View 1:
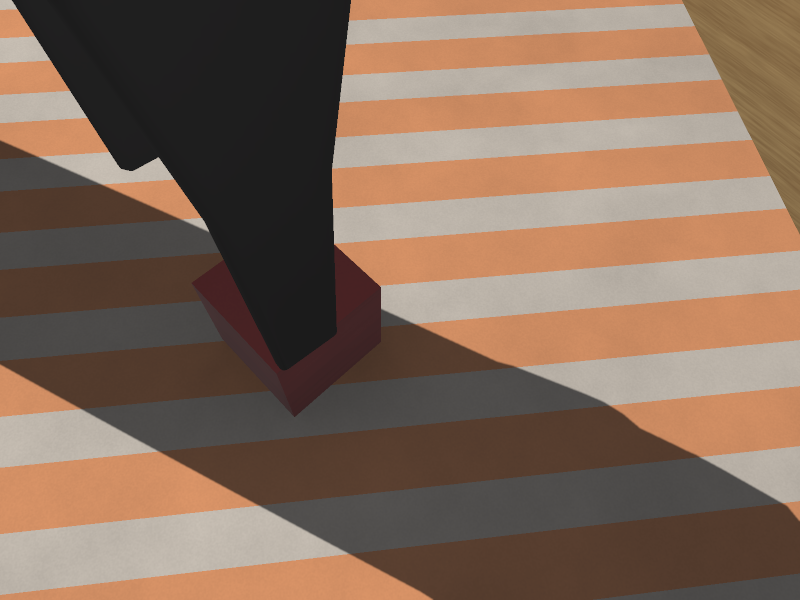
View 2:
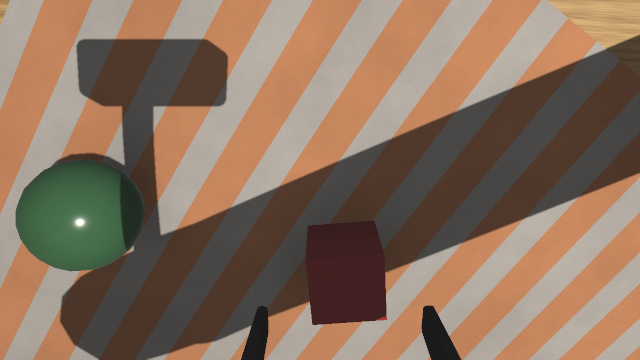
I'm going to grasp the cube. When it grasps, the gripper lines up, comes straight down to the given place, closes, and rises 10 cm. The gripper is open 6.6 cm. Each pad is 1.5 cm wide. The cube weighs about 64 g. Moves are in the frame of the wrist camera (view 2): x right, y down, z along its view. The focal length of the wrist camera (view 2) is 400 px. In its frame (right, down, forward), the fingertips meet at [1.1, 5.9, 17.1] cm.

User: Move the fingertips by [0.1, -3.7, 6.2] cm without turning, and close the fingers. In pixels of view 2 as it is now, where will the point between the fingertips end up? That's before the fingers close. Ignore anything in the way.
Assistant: [341, 217]

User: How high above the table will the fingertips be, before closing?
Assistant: 1.2 cm

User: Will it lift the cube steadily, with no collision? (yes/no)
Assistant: no

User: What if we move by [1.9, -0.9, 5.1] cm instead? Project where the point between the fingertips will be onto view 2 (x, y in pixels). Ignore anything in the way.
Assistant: [373, 269]

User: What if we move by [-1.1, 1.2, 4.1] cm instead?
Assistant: [320, 314]
